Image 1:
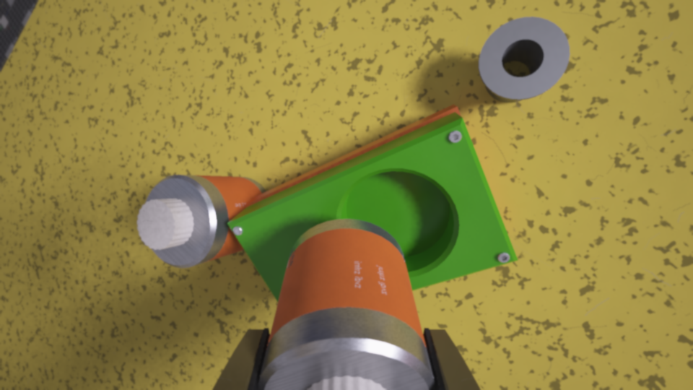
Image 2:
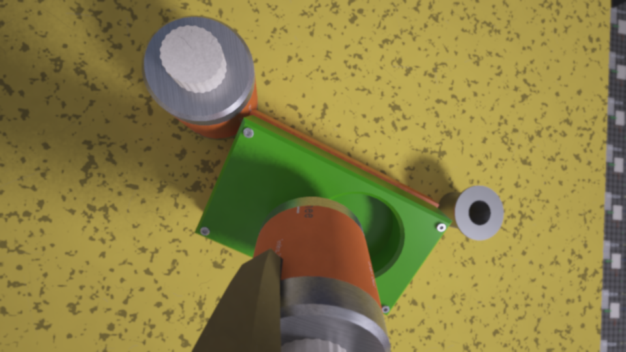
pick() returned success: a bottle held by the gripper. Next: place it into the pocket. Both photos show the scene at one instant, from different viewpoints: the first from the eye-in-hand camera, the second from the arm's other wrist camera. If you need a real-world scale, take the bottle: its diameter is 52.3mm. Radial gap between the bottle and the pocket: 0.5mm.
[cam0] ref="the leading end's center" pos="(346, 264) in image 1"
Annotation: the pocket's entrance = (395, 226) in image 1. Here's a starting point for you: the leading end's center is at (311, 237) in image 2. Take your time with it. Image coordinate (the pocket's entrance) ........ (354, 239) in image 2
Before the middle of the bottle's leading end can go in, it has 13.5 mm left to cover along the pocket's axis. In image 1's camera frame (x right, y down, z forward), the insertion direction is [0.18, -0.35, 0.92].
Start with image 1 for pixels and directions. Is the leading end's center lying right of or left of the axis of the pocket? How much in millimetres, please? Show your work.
Leading end at (346, 264), pocket at (395, 226)
Gap along the axis ≈ 13.5 mm
Pushed straight in, it lands at (351, 249)
Its miss has a component of 38.0 px left
Scale that way ≈ 2.08 px/mm
Offset = 38.0 / 2.08 = 18.3 mm
=> 18.3 mm left
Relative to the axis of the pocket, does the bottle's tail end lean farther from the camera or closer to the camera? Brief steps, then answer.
If it were straight, the bottle would be seen about 35° from end-on
It's seen about 41° from end-on
Its tail end leans 41 - 35 = 6° farther from the camera, so its leading end points closer to the camera
=> Farther
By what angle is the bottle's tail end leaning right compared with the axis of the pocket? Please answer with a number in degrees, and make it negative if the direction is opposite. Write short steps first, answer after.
Leading end at (346, 264)
50 mm back along its center line: (346, 370)
If it were straight, that would be at (317, 352)
The difference has a component of 32.0 px right
At about 3.18 px/mm, that's 32.0 / 3.18 = 10.1 mm
Its tail end leans asin(10.1 / 50) = 12° that way, so its leading end points left
=> 12
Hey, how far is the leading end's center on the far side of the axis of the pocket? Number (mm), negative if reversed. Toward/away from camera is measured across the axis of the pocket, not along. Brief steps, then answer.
Image 1: leading end at (346, 264), pocket at (395, 226)
Image 2: leading end at (311, 237), pocket at (354, 239)
Let g be the gap along the axis, d the offset away from image 1's camera, and s the offset to the right in image 1
s ≈ -18.3 mm
In image 1 it looks 19.2 mm out along the axis: 0.44 g + 0.89 d + 0.12 s = 19.2
In image 2 it looks -20.3 mm across the axis (right is positive): -0.99 d + 0.17 s = -20.3
Solving: g = 13.5 mm, d = 17.4 mm
=> 17.4
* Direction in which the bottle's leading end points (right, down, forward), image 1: [0.00, -0.48, 0.88]
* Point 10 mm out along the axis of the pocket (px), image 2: (356, 248)
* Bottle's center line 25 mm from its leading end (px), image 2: (311, 277)
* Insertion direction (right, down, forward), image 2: [-0.01, -0.27, 0.96]
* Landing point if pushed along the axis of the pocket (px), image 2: (311, 226)
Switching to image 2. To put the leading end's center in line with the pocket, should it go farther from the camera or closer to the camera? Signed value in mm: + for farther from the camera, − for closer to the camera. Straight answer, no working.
12.2
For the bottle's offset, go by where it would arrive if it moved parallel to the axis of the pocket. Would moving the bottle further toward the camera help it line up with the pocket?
No
